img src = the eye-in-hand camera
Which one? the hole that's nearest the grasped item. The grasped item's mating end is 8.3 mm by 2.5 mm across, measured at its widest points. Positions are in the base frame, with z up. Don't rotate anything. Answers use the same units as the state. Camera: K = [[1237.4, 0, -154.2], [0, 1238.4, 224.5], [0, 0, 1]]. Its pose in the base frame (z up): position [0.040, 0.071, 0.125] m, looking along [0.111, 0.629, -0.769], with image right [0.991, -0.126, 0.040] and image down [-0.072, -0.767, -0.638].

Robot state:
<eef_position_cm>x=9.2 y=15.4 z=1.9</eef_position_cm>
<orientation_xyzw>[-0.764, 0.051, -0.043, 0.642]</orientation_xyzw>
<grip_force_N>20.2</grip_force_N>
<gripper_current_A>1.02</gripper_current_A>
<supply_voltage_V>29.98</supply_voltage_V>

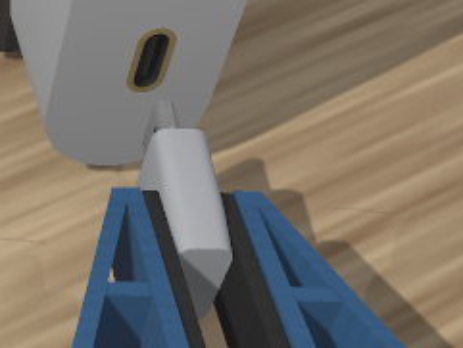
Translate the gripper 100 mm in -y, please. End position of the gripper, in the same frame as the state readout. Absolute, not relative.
x=9.2 y=5.4 z=1.9
